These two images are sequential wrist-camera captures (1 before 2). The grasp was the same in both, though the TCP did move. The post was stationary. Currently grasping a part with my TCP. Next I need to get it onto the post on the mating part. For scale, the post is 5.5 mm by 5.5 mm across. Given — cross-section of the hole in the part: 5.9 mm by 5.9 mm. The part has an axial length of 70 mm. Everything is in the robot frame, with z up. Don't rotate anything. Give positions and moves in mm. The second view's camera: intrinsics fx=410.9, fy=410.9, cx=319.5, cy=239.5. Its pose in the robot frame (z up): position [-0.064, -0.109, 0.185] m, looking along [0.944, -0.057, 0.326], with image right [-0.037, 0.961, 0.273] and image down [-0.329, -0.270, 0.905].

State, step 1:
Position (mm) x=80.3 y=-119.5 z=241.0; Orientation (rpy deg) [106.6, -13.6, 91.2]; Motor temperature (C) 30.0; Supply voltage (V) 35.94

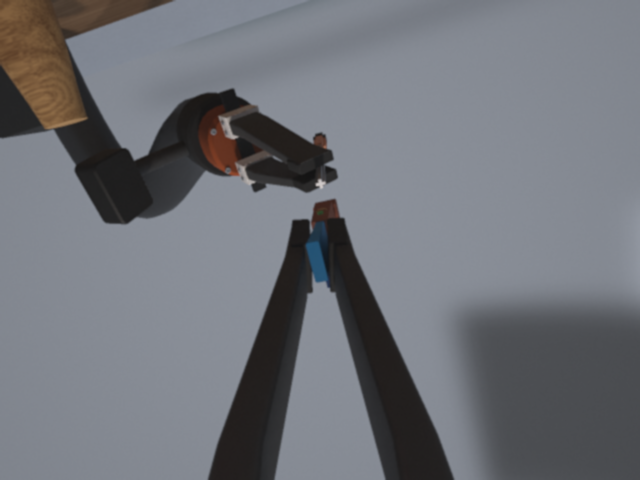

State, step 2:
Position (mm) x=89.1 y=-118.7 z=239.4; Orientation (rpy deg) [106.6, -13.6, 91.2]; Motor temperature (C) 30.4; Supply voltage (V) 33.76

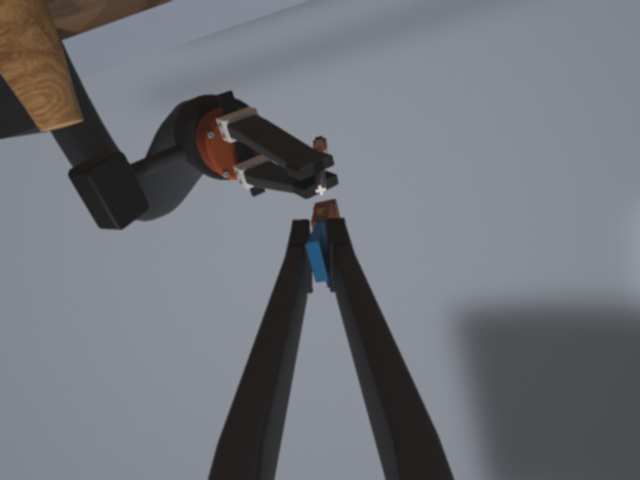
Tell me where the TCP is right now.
x=89.1 y=-118.7 z=239.4
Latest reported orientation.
[106.6, -13.6, 91.2]
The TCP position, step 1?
x=80.3 y=-119.5 z=241.0
